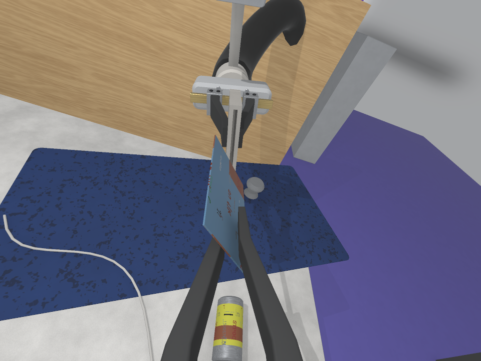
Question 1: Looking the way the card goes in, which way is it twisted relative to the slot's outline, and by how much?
Counterclockwise, 28.5°

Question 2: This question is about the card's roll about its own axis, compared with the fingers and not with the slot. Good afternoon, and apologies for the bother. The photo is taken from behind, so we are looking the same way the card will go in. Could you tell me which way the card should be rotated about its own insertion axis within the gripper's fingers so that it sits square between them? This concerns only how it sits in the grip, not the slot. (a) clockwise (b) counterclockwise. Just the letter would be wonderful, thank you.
a

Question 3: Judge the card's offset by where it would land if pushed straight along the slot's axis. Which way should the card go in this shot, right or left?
It should go right.

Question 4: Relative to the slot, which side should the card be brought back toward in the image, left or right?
Right

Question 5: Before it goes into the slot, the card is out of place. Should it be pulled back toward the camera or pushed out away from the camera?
Pulled back

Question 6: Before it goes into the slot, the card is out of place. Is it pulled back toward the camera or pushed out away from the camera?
Pushed out
